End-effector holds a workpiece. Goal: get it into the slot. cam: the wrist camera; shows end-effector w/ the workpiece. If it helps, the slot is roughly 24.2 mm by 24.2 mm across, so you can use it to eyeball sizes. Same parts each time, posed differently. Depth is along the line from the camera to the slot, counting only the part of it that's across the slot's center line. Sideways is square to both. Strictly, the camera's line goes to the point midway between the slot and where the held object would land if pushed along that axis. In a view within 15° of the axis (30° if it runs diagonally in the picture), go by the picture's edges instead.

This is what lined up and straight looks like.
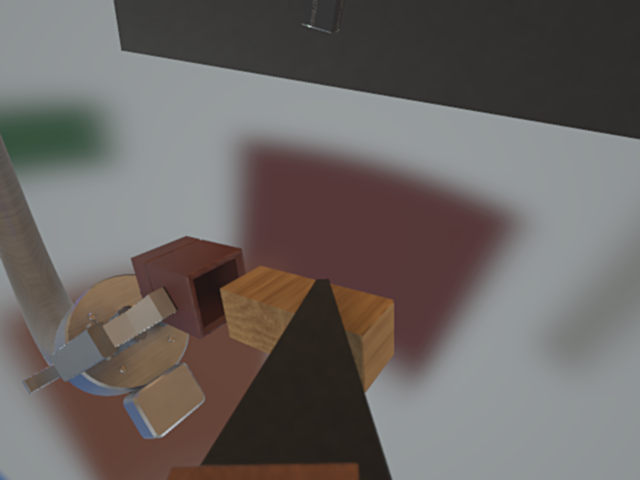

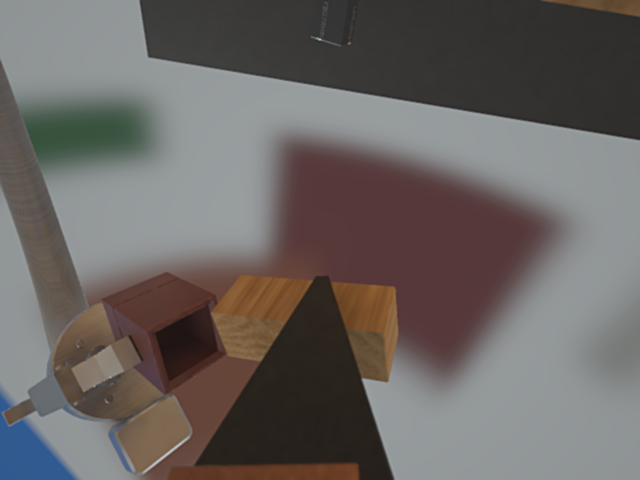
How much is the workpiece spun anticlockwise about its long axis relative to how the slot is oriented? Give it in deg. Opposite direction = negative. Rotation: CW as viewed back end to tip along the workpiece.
10

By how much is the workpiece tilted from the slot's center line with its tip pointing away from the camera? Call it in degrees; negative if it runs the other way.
-12

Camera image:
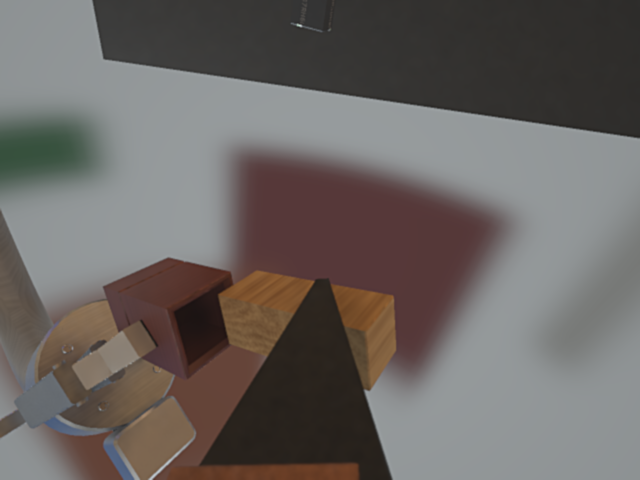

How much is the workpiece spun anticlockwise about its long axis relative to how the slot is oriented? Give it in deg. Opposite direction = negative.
0

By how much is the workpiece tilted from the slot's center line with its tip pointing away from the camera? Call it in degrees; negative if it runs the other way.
-1
